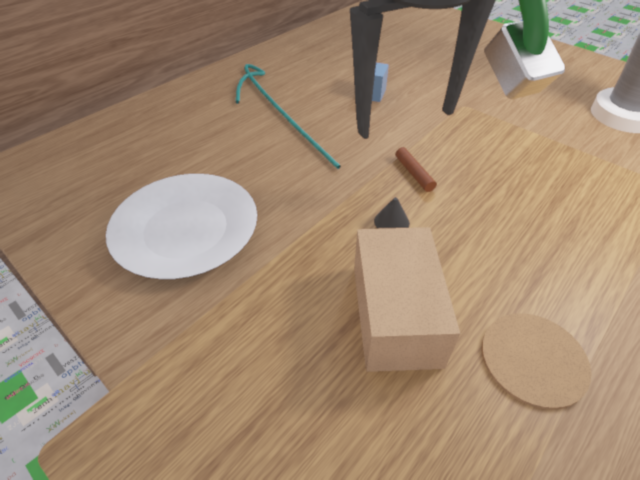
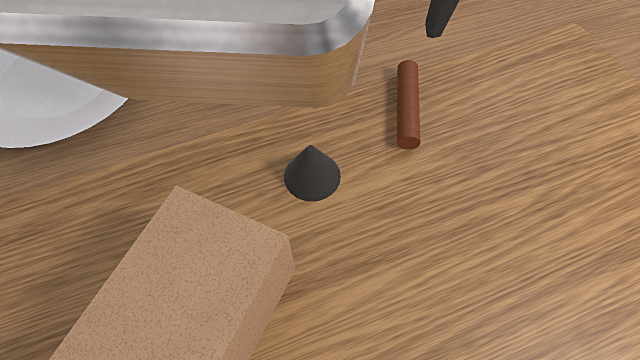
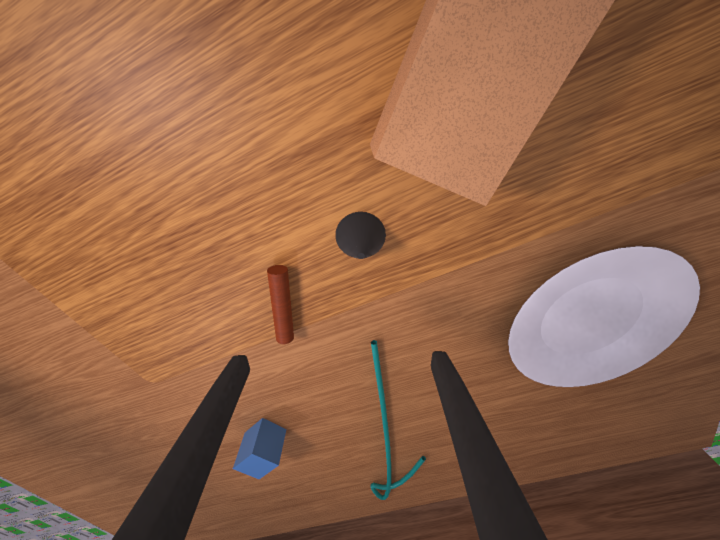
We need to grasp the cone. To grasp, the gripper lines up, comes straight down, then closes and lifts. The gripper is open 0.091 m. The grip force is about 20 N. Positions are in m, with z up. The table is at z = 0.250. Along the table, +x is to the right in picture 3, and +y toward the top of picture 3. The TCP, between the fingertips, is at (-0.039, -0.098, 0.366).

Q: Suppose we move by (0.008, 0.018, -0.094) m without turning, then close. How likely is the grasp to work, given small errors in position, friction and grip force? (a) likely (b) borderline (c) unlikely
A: b

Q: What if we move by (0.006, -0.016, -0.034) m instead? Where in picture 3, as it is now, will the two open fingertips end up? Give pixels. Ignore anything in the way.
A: (280, 339) and (425, 336)

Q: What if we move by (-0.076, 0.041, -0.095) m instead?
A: (170, 219) and (300, 217)
